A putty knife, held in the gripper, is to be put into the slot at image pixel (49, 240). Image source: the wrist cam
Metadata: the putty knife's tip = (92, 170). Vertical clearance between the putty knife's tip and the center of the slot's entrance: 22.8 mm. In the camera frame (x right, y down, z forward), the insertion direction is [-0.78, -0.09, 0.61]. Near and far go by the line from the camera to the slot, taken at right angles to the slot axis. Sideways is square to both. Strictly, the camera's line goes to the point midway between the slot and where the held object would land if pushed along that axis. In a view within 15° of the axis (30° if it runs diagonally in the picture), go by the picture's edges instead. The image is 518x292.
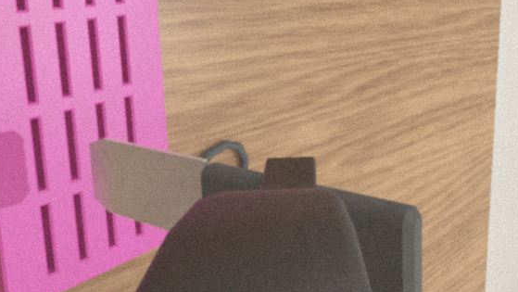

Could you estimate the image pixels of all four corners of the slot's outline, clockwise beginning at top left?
(41, 207), (48, 204), (56, 272), (49, 275)
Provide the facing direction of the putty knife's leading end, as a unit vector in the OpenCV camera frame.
[-0.84, -0.07, 0.53]
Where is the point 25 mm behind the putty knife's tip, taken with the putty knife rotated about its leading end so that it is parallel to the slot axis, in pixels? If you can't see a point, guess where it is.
(136, 187)
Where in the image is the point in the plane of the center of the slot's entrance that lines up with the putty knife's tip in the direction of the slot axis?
(57, 157)
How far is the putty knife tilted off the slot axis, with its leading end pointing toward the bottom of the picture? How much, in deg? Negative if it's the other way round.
4
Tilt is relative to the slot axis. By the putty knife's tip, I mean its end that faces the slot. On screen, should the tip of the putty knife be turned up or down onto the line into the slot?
up
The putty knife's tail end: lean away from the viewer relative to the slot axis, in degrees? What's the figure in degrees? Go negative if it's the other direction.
4
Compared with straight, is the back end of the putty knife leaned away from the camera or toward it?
Away from the camera
